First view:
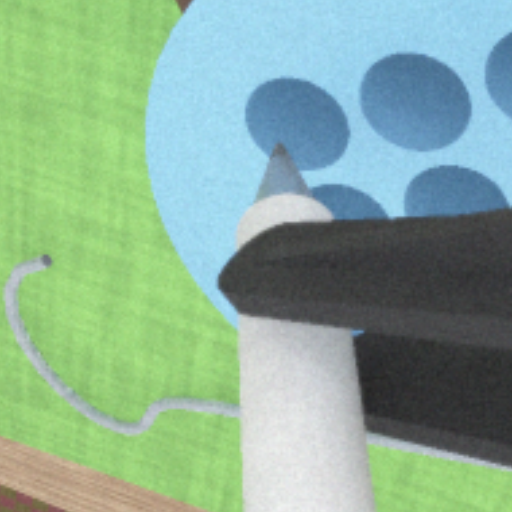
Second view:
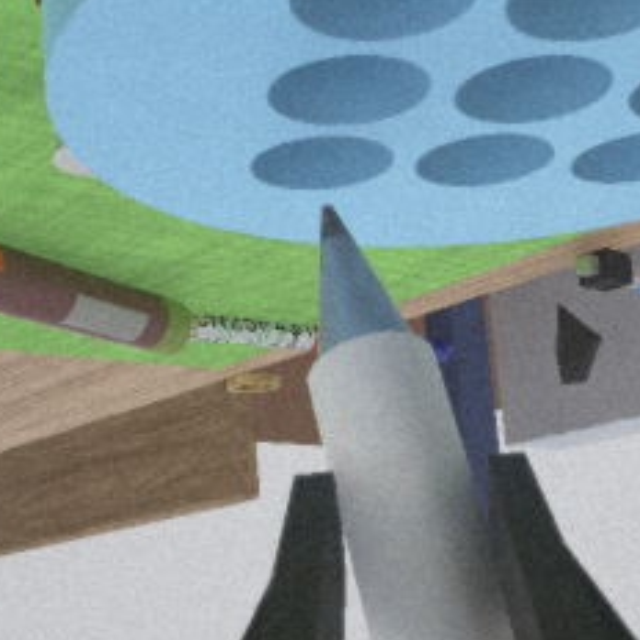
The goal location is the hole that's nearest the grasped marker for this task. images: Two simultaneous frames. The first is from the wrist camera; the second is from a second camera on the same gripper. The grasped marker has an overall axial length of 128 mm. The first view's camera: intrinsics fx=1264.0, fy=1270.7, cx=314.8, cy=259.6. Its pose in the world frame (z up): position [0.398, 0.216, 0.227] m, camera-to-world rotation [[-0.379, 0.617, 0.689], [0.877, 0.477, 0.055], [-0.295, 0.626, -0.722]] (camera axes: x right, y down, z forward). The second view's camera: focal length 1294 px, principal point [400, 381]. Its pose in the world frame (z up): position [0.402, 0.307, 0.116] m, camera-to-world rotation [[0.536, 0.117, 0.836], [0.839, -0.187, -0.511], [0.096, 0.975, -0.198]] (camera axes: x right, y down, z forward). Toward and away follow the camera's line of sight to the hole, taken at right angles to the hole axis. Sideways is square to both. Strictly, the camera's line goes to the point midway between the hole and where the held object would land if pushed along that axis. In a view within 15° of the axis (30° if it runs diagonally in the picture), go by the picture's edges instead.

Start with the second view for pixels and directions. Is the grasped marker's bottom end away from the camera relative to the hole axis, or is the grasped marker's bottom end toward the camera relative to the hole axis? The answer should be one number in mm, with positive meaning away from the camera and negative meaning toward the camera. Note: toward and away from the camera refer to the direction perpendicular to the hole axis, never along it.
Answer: 2

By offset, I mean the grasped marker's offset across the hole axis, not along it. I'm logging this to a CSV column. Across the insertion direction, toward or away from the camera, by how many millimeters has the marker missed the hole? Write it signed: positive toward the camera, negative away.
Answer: -2

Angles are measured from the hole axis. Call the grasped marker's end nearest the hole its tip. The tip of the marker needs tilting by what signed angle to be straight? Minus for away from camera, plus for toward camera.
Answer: +20°

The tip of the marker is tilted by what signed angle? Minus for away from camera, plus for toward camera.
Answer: -20°

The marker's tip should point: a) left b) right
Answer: b

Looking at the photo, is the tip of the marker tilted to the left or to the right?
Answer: To the left.
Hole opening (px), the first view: [296, 125]
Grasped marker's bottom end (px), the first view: [279, 146]
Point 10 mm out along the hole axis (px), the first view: [279, 157]
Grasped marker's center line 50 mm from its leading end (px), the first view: [294, 332]
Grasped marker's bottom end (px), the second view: [327, 208]
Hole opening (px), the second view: [322, 164]
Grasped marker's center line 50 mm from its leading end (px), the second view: [416, 534]
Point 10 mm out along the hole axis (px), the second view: [328, 234]
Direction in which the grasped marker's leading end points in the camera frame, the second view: [-0.24, -0.83, 0.51]
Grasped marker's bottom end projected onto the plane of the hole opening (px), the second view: [323, 169]
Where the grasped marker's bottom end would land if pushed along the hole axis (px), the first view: [289, 128]

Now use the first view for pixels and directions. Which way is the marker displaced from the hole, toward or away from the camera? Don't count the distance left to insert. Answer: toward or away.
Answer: away
